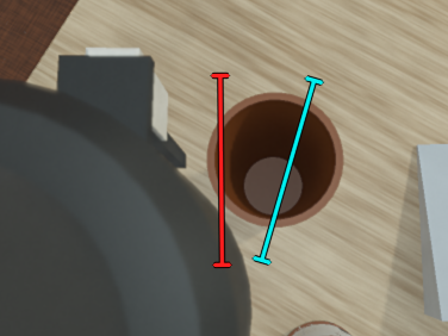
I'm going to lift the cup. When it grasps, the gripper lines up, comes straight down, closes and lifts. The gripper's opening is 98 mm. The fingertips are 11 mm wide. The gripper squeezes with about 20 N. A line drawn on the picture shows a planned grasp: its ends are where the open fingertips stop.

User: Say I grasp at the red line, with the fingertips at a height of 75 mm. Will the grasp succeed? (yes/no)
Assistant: no
